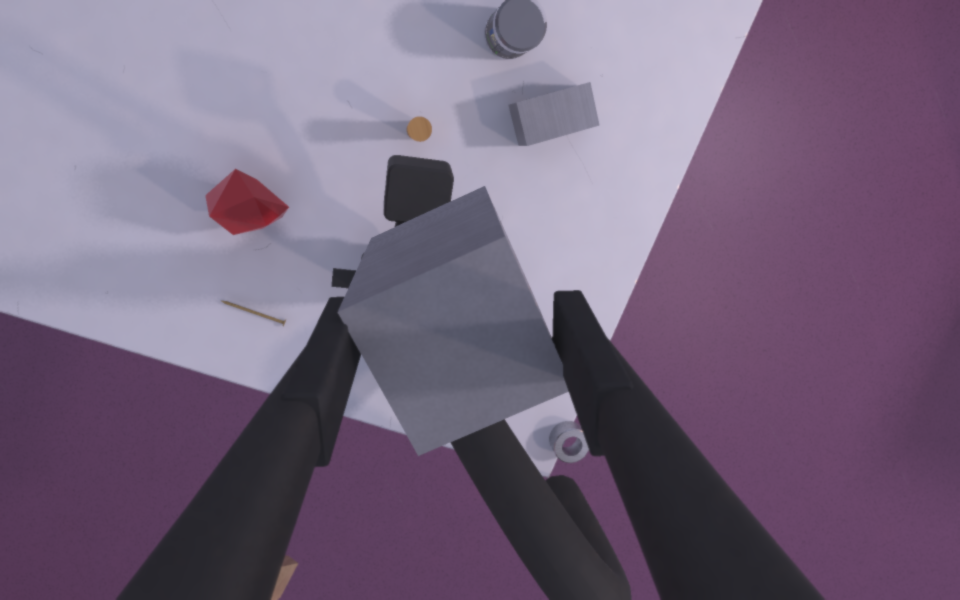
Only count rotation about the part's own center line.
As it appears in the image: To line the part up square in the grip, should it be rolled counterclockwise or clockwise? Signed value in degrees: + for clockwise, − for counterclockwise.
+23.4
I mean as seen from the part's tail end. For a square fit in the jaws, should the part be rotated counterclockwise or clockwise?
clockwise
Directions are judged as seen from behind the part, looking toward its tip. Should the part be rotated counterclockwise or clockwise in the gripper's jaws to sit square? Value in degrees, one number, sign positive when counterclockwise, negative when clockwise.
-23.4
